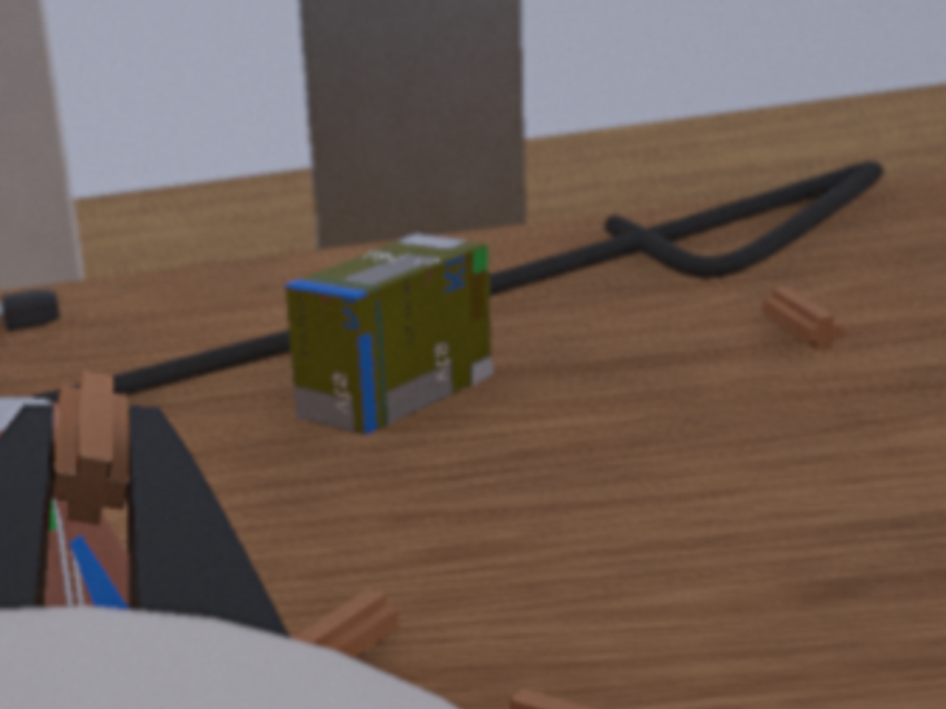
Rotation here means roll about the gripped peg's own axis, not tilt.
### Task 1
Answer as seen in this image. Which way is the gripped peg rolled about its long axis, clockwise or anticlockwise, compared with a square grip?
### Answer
Clockwise
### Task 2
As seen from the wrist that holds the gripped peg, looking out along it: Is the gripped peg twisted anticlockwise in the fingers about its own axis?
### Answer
No
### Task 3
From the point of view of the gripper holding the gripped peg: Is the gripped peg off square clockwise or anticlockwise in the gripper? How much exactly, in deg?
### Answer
9 degrees clockwise
